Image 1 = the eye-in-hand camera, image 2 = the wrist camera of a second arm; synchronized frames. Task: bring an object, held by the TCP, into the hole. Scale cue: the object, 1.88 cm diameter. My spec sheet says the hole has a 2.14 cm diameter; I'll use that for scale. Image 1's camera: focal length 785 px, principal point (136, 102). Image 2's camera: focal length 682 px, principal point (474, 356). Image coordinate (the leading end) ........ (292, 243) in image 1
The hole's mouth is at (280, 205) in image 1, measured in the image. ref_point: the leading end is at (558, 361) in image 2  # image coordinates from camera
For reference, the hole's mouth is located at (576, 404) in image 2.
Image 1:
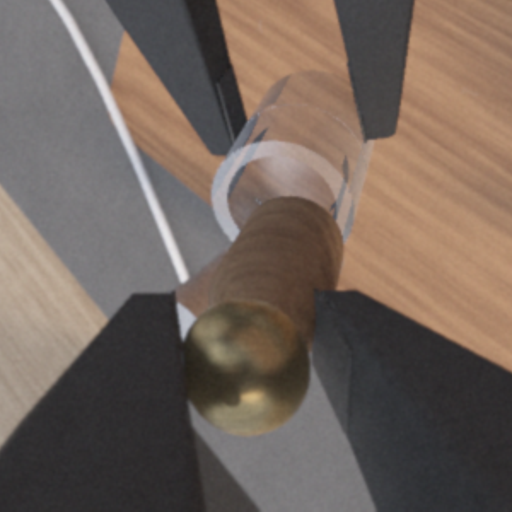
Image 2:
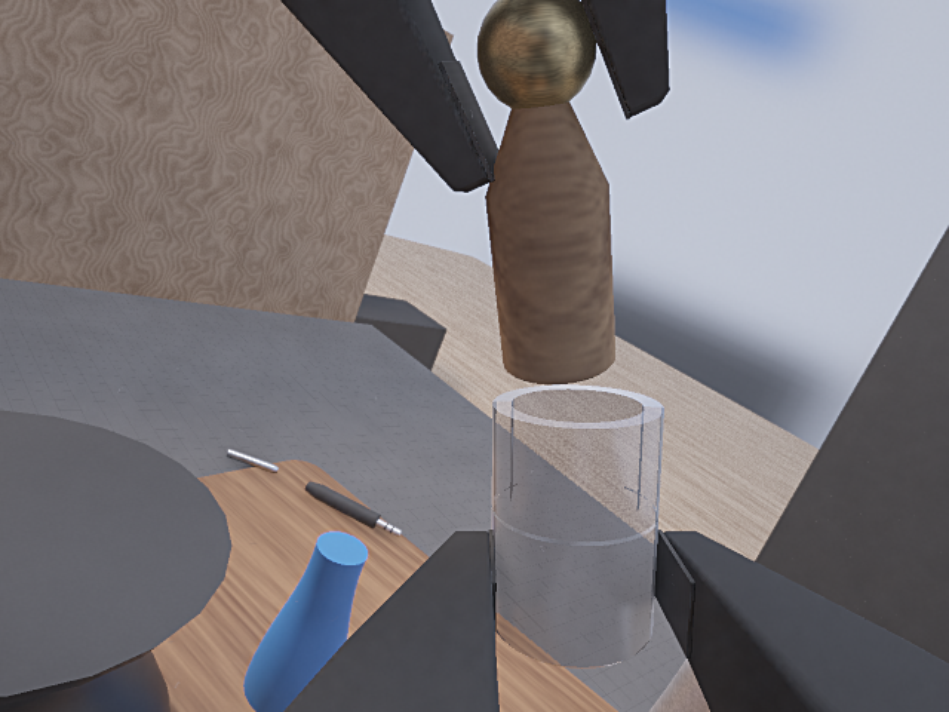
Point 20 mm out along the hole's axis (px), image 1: (256, 263)
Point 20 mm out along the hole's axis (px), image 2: (580, 281)

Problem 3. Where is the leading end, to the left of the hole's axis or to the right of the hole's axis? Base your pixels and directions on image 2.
Left

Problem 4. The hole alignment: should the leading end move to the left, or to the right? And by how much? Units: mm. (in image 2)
Right, 3.1 mm
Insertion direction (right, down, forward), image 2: [0.00, 0.98, 0.19]
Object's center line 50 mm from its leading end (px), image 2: (535, 35)

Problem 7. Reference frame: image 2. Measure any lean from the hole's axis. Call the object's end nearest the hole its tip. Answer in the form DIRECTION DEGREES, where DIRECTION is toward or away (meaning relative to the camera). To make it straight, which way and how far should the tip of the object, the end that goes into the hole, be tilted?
toward 13
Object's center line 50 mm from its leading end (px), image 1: (241, 371)

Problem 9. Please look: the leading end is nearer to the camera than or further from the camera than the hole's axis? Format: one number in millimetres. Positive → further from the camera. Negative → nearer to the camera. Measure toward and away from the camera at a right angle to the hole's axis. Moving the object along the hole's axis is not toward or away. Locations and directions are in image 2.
4.4

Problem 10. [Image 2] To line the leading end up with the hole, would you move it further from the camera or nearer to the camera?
Nearer

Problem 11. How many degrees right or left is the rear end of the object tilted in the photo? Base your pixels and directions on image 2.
5° left.
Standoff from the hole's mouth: 6.2 mm
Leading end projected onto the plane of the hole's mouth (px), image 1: (298, 226)
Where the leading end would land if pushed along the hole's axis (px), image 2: (558, 397)
